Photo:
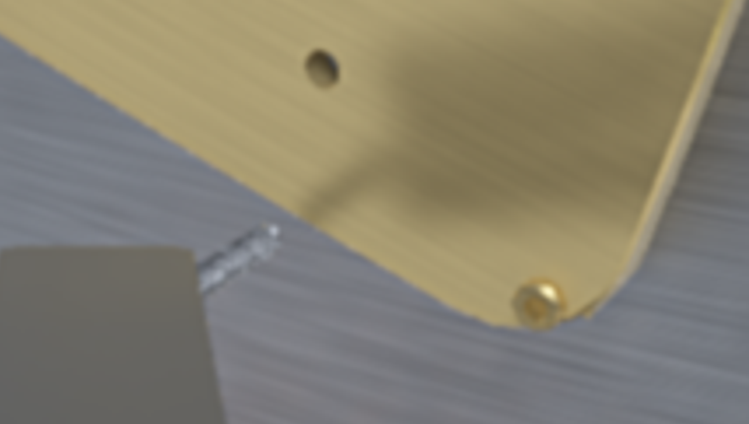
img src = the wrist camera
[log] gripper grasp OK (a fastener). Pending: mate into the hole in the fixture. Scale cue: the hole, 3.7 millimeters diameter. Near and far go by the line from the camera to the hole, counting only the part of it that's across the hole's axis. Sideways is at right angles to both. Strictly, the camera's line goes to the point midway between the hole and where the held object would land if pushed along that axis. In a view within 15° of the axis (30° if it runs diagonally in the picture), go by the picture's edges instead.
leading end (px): [267, 239]
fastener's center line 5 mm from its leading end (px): [235, 260]
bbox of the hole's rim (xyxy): [305, 49, 339, 89]
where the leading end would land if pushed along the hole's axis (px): [290, 224]
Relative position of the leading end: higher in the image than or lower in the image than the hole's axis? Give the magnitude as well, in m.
lower, 0.0106 m
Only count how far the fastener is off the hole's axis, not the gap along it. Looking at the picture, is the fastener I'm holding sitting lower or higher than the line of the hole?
lower
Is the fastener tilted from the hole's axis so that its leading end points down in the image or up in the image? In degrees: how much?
0°
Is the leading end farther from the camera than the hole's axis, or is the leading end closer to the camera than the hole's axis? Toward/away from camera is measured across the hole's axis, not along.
farther
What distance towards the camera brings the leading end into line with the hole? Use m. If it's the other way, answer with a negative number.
0.0124
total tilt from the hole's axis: 0°
